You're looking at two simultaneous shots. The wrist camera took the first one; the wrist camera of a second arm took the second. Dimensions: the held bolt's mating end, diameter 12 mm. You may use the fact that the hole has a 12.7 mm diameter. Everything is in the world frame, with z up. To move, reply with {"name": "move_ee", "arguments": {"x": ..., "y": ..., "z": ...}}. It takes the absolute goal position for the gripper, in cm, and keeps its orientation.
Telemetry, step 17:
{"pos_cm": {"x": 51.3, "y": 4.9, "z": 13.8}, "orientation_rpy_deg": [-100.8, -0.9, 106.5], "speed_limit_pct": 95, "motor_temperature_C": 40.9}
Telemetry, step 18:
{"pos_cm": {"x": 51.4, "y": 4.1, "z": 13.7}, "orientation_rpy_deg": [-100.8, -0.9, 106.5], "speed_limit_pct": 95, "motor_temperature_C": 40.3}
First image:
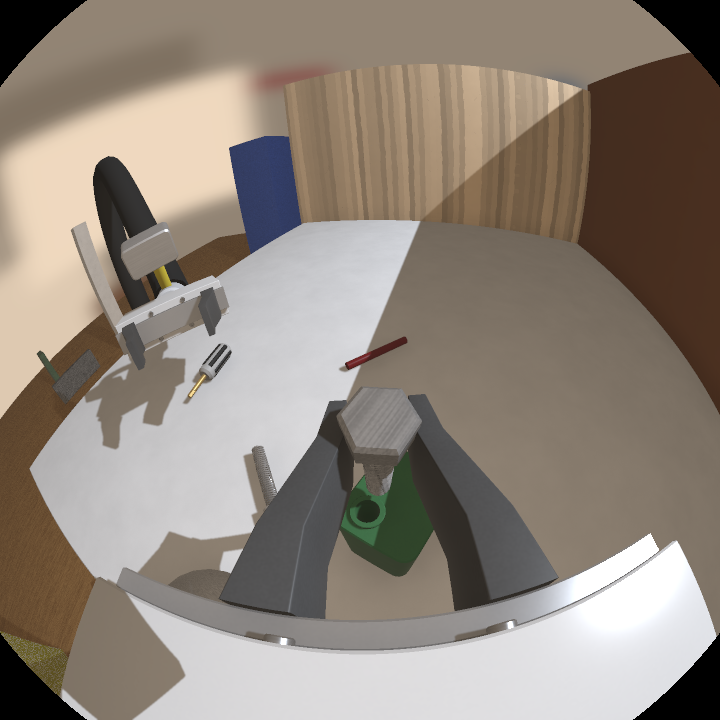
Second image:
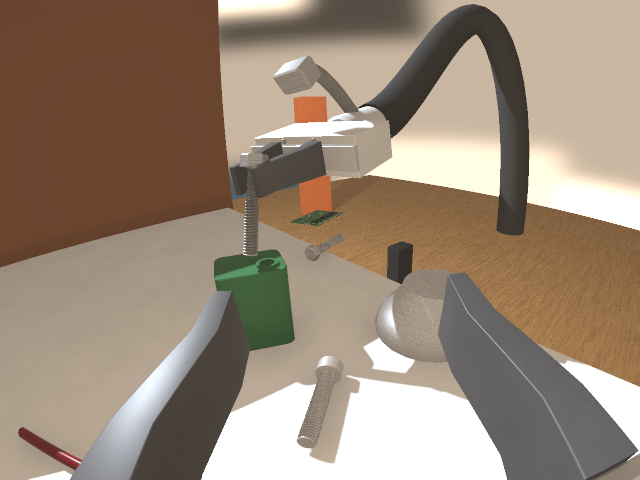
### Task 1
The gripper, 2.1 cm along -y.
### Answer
{"name": "move_ee", "arguments": {"x": 51.4, "y": 2.0, "z": 13.7}}
